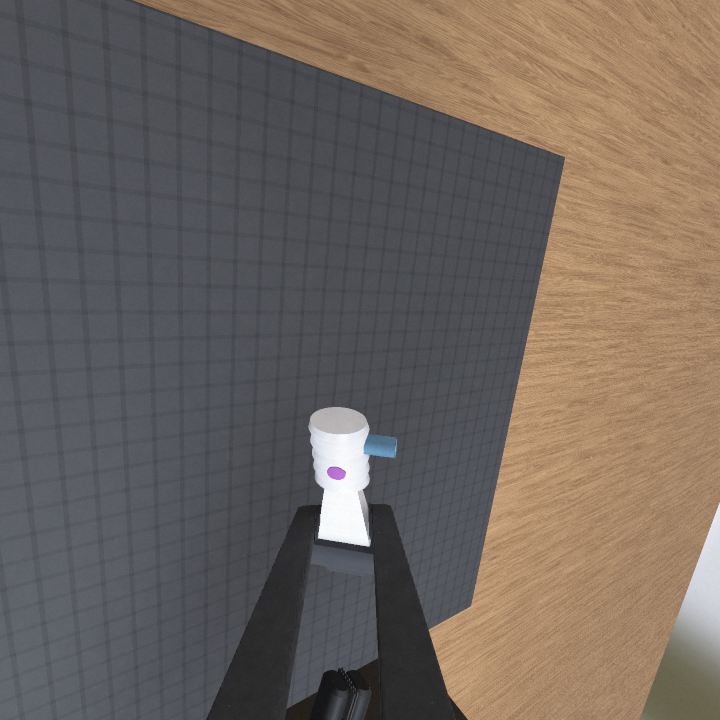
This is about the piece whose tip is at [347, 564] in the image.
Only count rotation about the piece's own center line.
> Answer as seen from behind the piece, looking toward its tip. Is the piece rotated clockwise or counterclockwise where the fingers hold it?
clockwise

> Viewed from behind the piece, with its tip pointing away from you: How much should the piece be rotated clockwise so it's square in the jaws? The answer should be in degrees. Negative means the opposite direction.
-11
